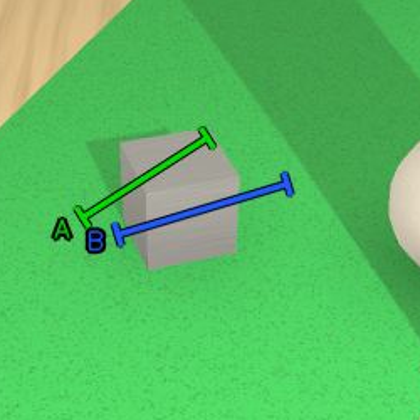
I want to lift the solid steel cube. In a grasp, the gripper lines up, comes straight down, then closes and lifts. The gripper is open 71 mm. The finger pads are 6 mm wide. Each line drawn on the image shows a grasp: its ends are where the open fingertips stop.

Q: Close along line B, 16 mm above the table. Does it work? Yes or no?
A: Yes
